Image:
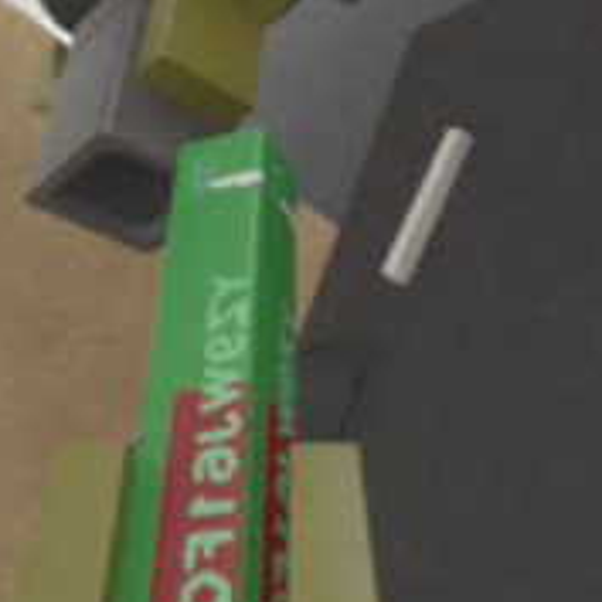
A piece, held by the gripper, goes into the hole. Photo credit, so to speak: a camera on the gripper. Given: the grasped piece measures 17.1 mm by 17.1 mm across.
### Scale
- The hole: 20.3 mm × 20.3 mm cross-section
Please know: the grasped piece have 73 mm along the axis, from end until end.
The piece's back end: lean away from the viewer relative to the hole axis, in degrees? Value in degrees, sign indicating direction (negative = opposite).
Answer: -1

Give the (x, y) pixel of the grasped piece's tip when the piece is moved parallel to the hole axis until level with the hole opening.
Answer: (240, 156)

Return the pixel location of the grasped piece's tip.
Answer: (239, 164)

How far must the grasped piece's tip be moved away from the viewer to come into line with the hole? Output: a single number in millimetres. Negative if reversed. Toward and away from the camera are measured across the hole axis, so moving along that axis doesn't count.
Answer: 17.8

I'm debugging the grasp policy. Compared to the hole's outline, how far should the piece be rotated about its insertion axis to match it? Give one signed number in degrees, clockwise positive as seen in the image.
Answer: -27°

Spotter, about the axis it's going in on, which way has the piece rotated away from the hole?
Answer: Clockwise

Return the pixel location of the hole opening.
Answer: (127, 198)

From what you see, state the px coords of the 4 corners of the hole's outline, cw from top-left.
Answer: (55, 200), (109, 153), (200, 196), (142, 238)

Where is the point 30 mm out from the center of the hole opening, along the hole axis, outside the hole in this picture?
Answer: (99, 343)

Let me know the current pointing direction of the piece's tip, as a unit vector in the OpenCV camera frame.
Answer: [0.00, -0.74, 0.68]

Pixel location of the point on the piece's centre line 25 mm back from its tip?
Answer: (230, 287)

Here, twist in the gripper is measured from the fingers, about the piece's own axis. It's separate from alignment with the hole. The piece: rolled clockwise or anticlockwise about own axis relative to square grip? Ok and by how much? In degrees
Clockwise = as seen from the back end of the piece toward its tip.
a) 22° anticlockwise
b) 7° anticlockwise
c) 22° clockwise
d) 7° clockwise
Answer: a

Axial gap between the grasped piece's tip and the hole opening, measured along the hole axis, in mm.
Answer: 1.8 mm

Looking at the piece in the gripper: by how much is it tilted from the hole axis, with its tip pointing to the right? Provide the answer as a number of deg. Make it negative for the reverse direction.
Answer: 0
